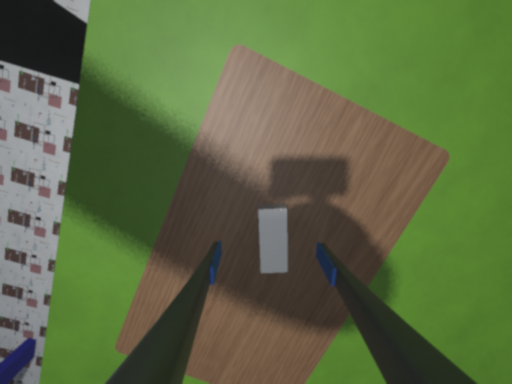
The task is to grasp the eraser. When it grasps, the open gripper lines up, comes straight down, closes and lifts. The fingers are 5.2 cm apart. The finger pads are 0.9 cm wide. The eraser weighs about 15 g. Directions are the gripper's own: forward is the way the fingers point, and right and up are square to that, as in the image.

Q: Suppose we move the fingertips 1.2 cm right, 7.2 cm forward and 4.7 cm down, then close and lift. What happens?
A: It's held firmly, and lifts cleanly.

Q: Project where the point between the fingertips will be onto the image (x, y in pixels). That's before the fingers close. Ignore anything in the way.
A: [274, 259]

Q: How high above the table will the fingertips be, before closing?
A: 1.0 cm

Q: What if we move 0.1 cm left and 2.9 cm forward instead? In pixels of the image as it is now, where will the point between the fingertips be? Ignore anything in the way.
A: [264, 228]

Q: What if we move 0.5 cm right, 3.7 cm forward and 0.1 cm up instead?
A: [272, 222]
